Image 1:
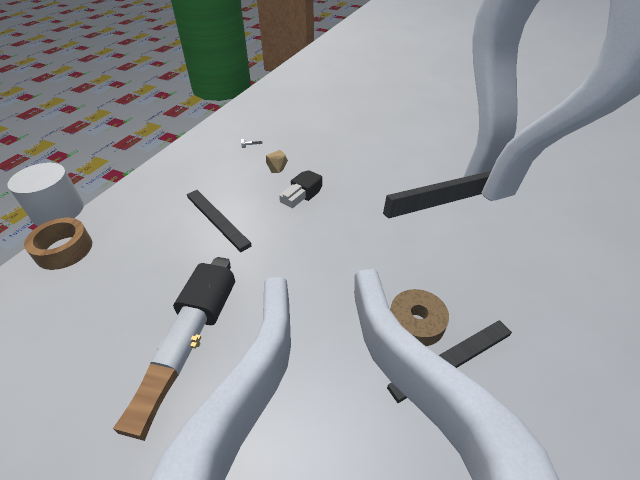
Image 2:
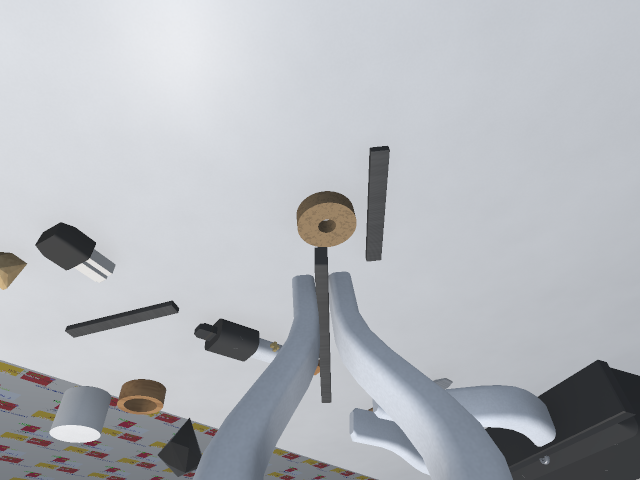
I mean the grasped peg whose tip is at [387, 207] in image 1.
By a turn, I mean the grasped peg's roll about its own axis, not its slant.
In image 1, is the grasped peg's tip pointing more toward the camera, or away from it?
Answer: toward
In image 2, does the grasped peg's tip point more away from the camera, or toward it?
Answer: away
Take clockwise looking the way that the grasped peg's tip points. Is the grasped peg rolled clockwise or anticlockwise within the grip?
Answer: clockwise
